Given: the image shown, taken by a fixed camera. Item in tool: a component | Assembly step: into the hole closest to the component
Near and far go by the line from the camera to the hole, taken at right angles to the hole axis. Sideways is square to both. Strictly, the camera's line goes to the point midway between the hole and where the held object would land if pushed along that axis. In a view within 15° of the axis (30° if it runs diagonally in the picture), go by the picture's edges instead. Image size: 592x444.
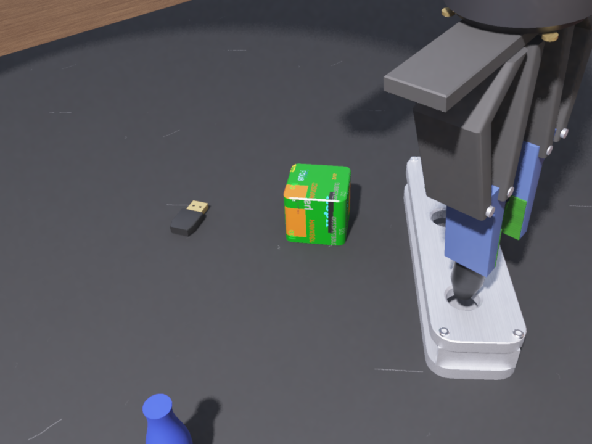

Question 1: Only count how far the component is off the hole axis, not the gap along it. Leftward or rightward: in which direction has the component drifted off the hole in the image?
Leftward
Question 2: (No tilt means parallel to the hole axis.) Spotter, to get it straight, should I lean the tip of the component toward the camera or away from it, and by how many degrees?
Away from the camera, 9°
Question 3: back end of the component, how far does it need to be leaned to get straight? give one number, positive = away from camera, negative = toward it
-9°
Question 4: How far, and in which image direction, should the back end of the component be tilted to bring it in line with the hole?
4° to the left
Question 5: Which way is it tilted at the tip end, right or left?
left
